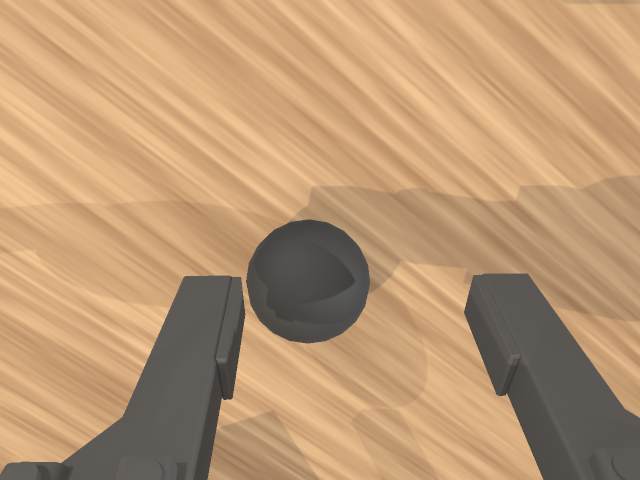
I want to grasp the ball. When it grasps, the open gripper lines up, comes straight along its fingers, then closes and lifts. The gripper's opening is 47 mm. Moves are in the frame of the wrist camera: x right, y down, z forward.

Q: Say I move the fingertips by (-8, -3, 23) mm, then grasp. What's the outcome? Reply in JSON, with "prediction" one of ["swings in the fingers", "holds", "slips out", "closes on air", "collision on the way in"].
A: {"prediction": "holds"}
